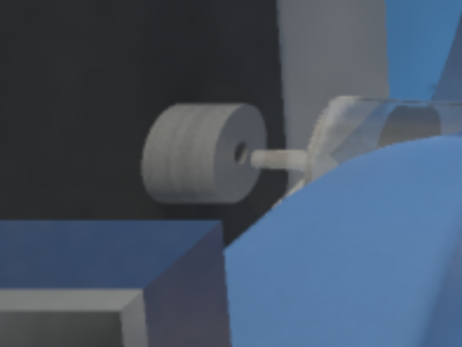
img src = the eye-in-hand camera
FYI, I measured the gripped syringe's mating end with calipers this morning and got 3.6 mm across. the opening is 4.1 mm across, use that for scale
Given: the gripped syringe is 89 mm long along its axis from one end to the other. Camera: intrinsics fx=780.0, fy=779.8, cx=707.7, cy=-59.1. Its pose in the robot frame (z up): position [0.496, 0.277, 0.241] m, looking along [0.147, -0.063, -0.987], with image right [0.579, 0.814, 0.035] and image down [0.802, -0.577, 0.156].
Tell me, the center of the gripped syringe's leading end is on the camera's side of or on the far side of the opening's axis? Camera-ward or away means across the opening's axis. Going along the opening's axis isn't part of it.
far side
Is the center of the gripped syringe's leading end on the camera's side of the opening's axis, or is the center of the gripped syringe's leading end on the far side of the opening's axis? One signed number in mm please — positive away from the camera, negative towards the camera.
2.2
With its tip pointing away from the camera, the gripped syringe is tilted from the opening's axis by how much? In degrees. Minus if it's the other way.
-3
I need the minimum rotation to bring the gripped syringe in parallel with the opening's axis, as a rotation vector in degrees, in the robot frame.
[1, -1, 3]
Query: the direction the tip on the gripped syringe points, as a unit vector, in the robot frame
[-0.64, -0.77, 0.03]
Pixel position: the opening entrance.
(241, 152)
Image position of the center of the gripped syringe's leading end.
(254, 158)
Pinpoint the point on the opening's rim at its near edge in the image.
(234, 152)
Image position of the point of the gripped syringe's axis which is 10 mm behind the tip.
(311, 160)
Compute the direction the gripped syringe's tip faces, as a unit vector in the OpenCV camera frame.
[-1.00, -0.07, -0.07]
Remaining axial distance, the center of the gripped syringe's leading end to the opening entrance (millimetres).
1.4 mm
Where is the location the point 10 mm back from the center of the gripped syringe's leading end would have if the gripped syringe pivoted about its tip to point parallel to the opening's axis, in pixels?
(310, 158)
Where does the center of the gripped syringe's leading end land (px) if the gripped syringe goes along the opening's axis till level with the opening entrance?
(246, 158)
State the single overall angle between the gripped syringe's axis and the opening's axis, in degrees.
3 degrees
